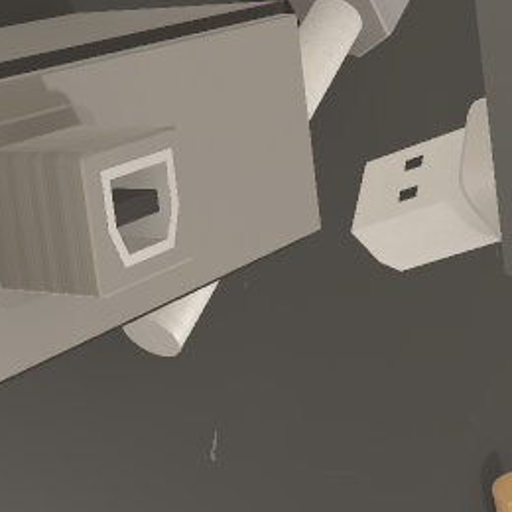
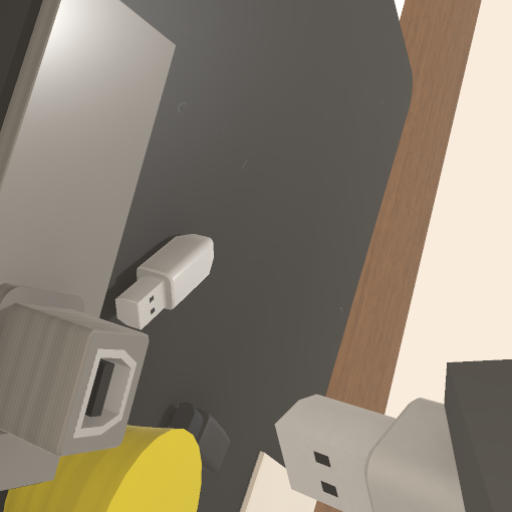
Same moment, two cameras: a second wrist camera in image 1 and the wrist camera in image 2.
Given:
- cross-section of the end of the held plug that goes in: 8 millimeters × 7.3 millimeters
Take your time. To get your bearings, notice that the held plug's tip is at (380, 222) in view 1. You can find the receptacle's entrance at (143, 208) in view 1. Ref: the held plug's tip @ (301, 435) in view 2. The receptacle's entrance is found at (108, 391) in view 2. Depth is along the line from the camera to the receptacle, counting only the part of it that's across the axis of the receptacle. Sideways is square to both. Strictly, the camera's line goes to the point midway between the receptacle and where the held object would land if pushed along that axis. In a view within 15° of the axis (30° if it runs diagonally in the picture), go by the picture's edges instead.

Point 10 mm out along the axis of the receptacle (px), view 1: (227, 211)
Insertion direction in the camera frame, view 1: [-0.84, 0.01, 0.54]
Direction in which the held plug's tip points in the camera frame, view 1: [-0.80, 0.31, 0.51]
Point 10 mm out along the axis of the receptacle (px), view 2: (176, 418)
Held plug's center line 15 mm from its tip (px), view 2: (429, 481)
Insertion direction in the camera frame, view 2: [-0.86, -0.13, 0.50]
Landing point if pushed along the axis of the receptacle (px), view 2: (120, 368)
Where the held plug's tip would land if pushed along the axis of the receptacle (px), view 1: (164, 214)
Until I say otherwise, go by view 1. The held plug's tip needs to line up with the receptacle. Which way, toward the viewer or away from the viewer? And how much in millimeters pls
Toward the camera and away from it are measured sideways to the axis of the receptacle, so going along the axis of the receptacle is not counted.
Toward, 3.1 mm
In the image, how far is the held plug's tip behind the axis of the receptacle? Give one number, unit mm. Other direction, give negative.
3.1
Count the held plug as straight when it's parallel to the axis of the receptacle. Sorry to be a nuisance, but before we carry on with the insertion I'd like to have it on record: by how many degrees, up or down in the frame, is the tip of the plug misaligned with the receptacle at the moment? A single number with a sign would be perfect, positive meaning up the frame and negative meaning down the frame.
-18°
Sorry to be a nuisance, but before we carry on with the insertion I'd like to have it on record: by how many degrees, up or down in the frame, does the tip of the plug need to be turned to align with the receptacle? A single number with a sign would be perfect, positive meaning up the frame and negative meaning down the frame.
+18°
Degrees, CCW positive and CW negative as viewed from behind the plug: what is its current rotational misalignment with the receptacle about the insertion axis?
37°
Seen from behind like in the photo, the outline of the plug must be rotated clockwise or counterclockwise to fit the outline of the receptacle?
clockwise
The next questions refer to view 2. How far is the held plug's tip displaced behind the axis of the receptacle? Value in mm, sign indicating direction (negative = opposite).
0.7
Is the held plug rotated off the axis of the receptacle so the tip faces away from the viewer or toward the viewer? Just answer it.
Away
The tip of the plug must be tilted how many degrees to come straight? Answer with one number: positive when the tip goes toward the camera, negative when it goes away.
+18°
